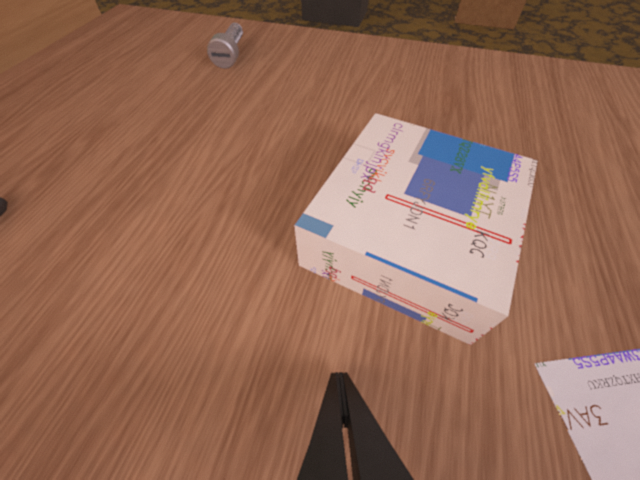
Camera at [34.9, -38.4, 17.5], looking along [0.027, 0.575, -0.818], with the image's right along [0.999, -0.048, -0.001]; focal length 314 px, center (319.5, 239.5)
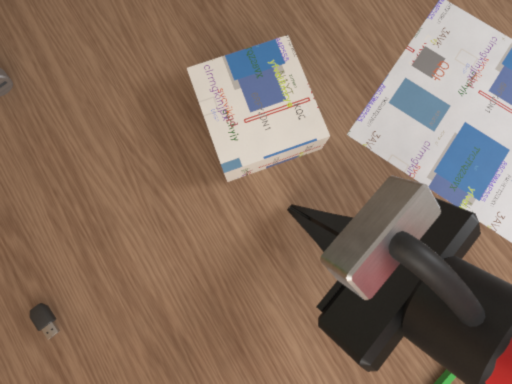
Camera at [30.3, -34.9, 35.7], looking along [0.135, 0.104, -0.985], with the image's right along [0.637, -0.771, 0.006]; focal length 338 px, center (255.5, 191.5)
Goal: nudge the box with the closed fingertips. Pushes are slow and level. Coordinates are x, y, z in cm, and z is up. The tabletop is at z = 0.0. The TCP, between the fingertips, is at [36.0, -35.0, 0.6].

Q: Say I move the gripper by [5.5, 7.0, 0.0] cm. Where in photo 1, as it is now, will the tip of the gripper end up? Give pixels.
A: [414, 254]

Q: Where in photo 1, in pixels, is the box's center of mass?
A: [416, 213]

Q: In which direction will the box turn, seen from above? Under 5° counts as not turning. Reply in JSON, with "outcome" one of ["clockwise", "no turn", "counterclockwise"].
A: {"outcome": "counterclockwise"}
